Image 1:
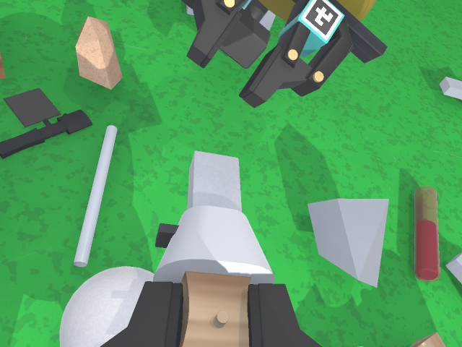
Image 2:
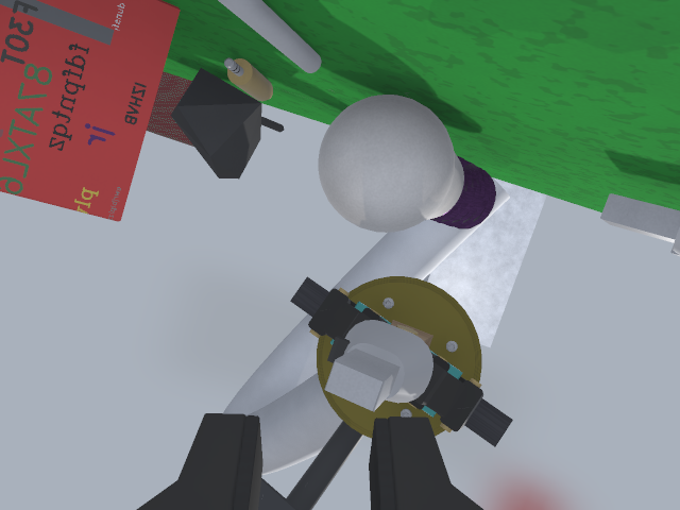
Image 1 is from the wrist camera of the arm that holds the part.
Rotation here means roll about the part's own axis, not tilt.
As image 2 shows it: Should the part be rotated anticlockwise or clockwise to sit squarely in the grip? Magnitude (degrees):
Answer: clockwise, 13.6°
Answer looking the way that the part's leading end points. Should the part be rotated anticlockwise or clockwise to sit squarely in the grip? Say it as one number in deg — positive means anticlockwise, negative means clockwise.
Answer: 13.6
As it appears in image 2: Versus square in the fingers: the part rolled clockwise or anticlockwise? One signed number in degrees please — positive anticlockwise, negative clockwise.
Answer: 13.6
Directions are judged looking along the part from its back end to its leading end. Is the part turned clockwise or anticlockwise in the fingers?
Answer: clockwise
